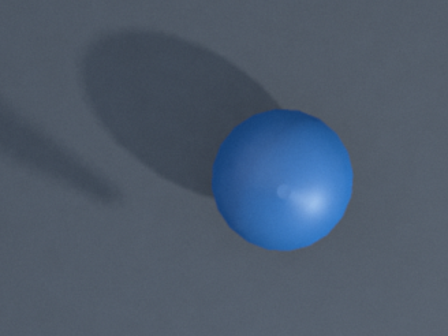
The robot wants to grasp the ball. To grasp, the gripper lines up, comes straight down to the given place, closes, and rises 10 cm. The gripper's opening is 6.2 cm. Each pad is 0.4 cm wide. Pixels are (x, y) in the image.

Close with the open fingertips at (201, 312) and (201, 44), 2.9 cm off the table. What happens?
The fingers miss it, and close on air.
